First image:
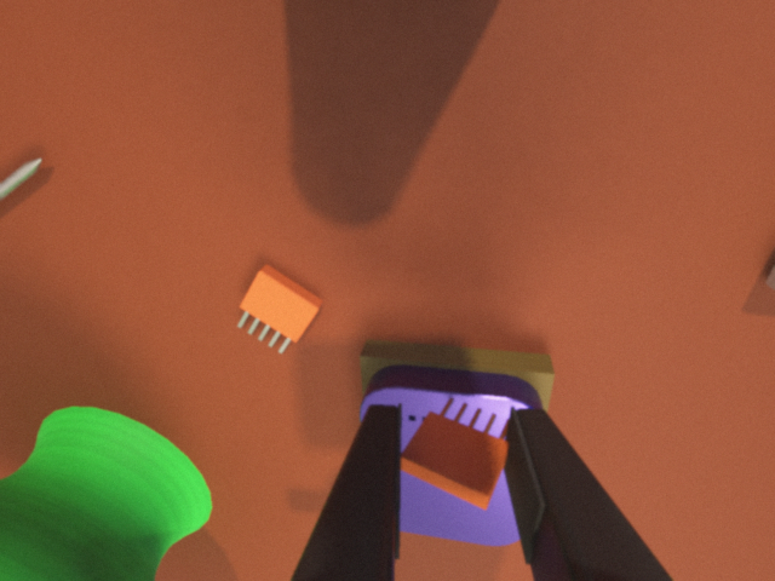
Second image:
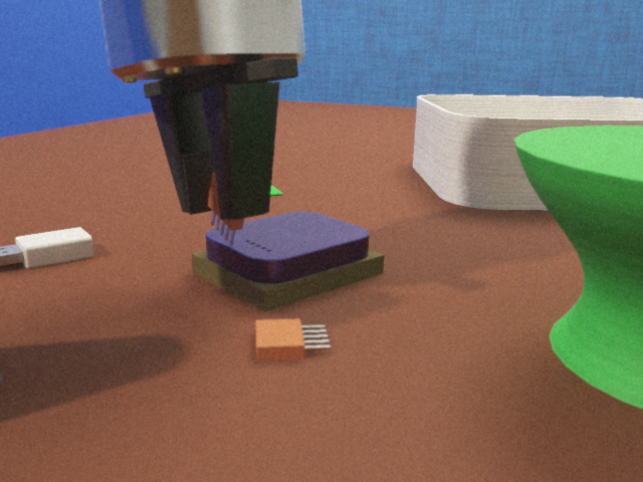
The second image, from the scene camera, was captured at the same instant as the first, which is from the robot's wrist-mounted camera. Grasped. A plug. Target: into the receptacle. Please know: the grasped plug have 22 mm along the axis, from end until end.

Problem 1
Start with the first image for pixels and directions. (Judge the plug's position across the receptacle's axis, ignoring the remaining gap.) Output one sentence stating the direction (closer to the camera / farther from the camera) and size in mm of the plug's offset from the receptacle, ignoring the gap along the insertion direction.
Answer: The plug is 8.0 mm closer to the camera.

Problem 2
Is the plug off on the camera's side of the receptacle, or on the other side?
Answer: the camera's side

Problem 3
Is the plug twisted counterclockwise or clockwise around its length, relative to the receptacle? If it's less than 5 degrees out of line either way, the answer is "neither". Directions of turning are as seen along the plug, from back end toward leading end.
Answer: neither

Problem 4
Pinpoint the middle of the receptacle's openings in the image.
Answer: (425,419)

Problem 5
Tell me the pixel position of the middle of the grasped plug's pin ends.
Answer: (479,409)

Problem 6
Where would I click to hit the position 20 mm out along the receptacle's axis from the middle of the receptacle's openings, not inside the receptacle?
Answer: (415,487)

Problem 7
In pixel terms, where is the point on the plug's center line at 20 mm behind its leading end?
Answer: (446,473)

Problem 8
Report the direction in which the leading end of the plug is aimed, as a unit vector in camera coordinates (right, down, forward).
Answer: [0.50, -0.42, 0.76]

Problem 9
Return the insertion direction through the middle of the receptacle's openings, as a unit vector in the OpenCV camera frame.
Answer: [0.19, -0.47, 0.86]

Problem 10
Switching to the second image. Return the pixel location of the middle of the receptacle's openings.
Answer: (257,245)

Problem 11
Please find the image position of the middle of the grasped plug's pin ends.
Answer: (221,234)

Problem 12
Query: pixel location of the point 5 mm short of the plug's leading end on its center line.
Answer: (223,223)

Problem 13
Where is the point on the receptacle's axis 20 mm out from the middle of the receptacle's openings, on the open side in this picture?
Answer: (257,194)

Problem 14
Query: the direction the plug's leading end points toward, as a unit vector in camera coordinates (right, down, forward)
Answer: [-0.24, 0.82, 0.53]

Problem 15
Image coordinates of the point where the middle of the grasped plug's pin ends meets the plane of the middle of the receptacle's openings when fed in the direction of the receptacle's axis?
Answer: (221,241)

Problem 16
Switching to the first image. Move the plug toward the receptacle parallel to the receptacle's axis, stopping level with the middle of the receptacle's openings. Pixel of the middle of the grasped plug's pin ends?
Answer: (479,402)
